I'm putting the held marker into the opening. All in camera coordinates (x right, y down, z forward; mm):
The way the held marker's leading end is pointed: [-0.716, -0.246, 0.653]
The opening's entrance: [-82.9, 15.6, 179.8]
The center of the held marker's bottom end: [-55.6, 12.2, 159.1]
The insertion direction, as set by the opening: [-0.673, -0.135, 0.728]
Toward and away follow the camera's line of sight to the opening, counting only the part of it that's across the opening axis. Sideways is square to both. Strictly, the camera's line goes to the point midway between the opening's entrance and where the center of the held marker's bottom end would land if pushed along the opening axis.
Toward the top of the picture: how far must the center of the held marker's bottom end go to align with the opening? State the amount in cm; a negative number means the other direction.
-0.98

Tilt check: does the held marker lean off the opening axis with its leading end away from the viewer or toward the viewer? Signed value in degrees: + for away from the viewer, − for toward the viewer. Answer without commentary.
-7

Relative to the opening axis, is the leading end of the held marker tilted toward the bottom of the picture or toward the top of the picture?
up

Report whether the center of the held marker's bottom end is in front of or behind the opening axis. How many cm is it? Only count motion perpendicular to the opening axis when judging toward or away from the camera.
behind, 0.12 cm
